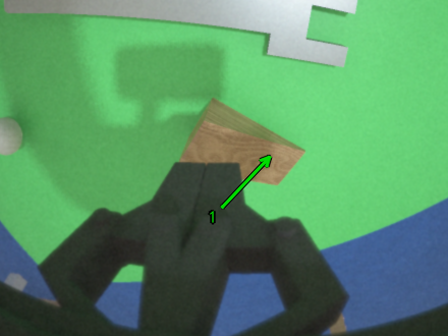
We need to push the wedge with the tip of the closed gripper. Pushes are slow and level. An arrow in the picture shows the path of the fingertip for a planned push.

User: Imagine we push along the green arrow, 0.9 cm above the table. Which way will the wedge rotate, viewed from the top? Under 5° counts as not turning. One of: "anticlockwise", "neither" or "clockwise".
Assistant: anticlockwise
